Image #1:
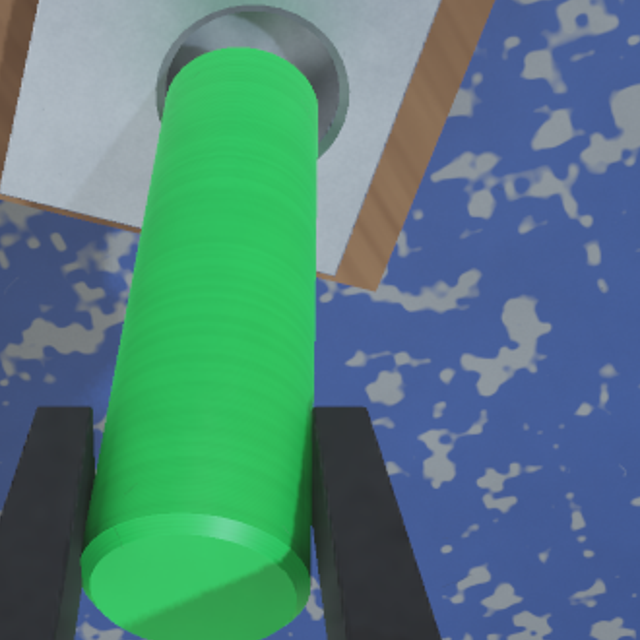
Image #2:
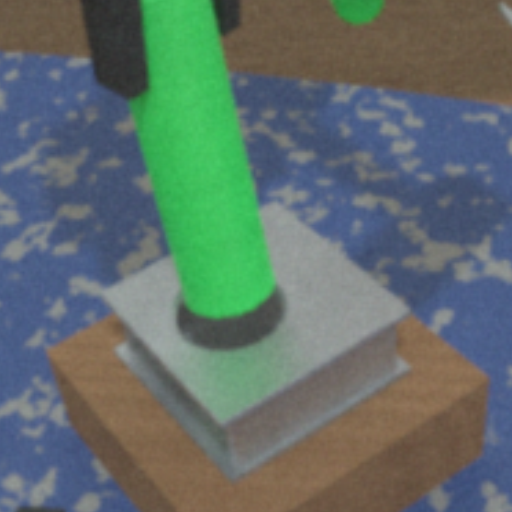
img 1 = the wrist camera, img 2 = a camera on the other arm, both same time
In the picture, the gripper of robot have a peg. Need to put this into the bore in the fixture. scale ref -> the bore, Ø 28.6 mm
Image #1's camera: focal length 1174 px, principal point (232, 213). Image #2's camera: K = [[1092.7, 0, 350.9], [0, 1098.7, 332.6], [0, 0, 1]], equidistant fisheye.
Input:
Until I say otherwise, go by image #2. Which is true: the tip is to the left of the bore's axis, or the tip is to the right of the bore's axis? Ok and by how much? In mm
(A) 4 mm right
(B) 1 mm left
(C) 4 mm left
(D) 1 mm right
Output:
D

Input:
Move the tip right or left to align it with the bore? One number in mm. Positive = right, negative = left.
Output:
-1

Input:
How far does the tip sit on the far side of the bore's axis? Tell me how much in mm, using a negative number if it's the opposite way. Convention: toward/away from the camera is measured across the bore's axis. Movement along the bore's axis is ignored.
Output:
1

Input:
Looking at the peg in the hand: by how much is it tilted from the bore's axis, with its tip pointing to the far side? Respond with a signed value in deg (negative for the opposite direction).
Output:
-10

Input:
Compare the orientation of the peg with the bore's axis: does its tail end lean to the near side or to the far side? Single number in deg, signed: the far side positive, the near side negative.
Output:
10

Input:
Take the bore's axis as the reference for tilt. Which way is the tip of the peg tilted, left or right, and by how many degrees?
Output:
Right, 5 degrees

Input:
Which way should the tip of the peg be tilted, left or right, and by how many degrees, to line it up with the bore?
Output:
Left, 5 degrees
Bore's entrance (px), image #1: (252, 97)
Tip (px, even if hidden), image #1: (242, 107)
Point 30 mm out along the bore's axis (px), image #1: (253, 183)
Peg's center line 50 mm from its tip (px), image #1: (219, 334)
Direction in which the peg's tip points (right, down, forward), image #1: [0.06, -0.65, 0.76]
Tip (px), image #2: (231, 293)
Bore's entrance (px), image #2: (228, 308)
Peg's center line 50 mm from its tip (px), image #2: (186, 122)
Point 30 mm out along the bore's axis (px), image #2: (215, 220)
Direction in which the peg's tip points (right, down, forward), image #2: [0.16, 0.80, 0.58]
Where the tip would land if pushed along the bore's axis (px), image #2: (232, 305)
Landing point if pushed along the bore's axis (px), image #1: (242, 96)
